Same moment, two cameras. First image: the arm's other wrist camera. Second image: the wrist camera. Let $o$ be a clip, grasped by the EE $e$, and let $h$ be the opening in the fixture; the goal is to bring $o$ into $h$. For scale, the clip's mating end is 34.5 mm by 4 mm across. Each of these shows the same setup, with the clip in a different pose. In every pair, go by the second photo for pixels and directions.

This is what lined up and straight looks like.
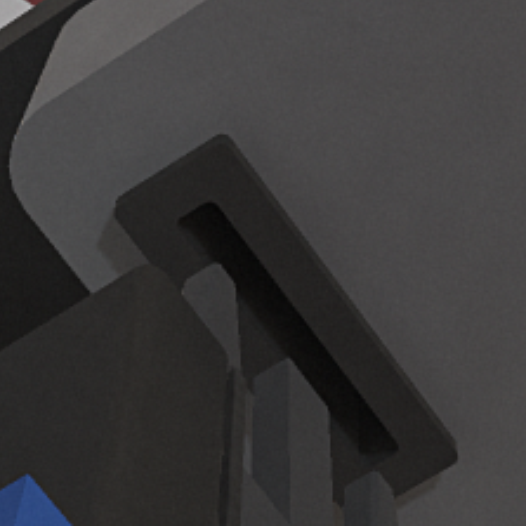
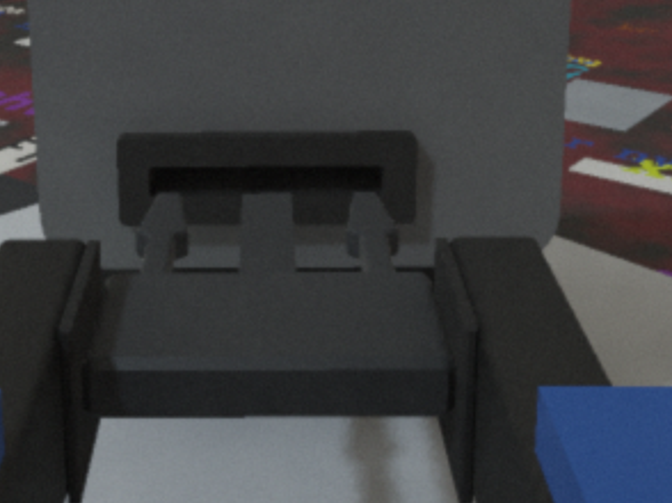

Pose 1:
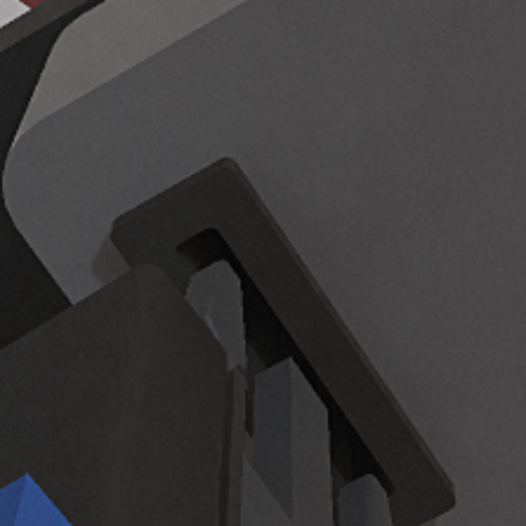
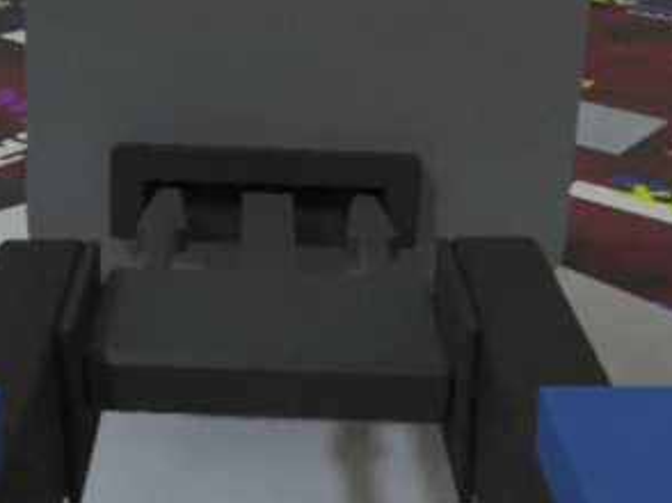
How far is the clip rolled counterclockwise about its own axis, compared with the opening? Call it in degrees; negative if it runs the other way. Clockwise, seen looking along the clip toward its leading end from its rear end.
0

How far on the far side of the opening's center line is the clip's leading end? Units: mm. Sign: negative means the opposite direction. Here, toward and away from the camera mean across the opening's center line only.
-0.1

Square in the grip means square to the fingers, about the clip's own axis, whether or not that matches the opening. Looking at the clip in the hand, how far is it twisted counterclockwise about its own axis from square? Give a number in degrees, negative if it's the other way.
-3
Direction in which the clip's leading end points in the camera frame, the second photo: [0.01, -0.24, 0.97]

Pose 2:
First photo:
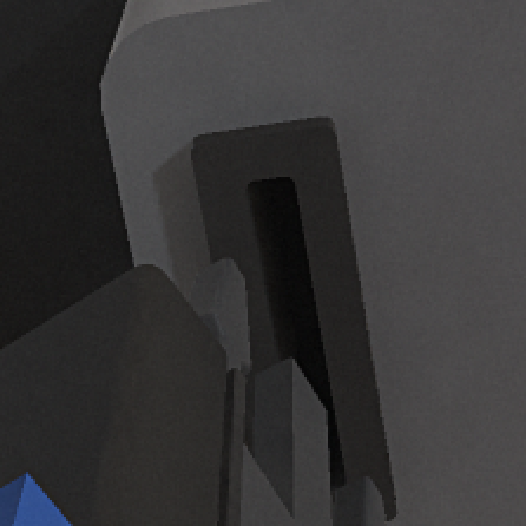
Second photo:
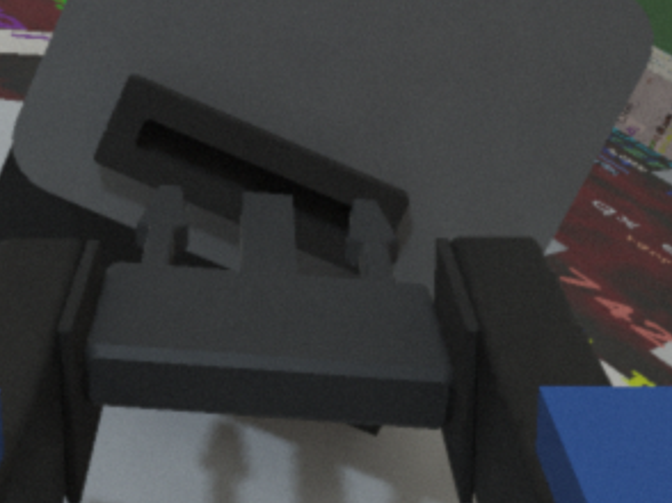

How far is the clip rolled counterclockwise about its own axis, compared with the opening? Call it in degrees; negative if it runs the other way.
20

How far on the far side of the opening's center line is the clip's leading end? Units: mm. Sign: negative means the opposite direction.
2.2

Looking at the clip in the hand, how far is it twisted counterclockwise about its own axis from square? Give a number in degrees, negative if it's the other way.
-5
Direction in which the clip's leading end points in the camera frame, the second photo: [0.01, -0.24, 0.97]

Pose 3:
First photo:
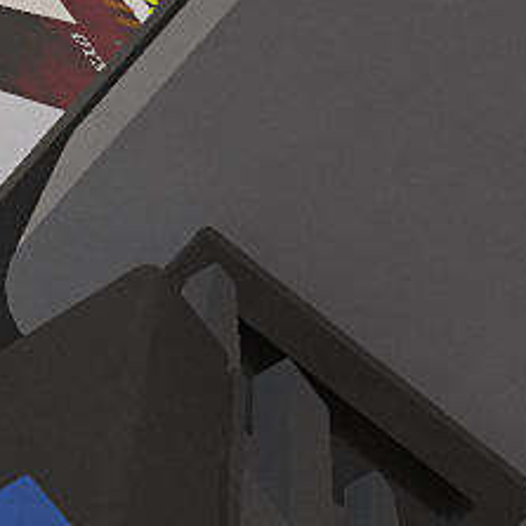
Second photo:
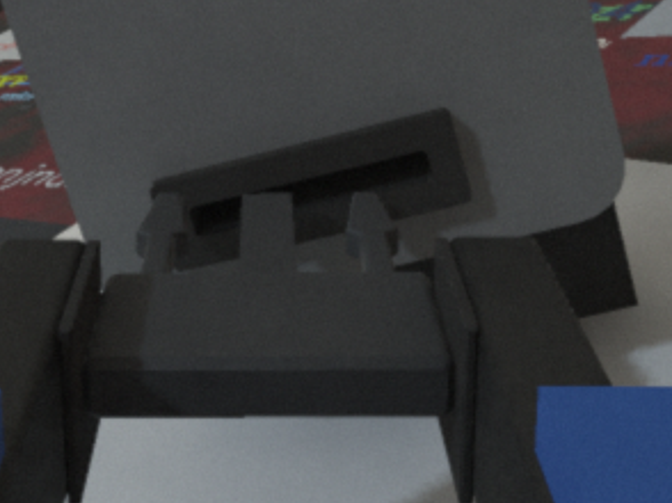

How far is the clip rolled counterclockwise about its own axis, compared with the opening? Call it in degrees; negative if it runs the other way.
-16

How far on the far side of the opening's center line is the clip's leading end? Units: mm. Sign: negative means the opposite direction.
1.1

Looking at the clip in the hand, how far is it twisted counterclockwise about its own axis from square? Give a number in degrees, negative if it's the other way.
0
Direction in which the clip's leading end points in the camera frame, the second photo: [0.01, -0.24, 0.97]

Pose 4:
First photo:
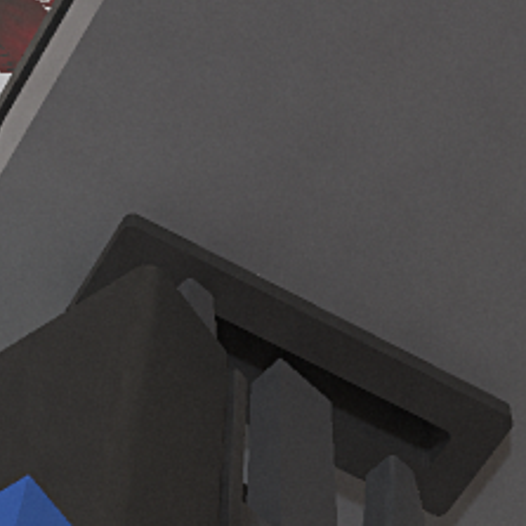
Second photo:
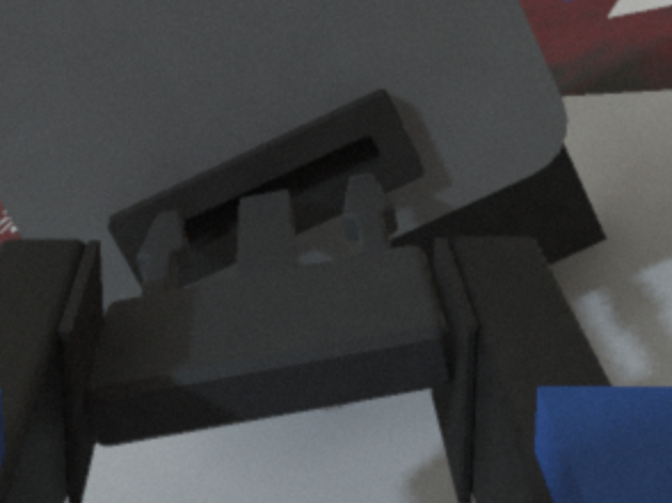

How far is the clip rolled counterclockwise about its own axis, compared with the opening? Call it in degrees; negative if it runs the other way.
-14

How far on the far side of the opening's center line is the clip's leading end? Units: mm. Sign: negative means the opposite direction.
0.0

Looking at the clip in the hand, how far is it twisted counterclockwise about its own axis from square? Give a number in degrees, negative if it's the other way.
11
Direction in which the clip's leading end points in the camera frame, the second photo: [0.01, -0.24, 0.97]
